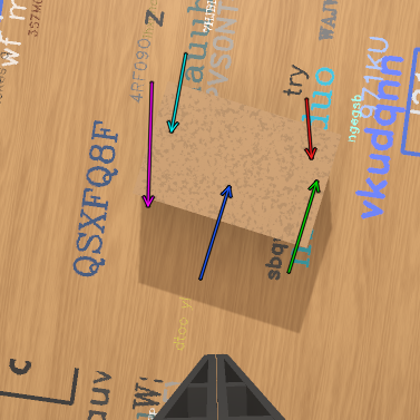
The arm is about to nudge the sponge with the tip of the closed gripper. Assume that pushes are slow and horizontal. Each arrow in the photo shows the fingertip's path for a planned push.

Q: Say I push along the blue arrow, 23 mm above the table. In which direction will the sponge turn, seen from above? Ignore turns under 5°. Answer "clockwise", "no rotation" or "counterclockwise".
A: no rotation

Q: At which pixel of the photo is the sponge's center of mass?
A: [235, 165]

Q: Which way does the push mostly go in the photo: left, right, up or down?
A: up

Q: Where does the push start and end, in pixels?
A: From [200, 278] to [229, 186]
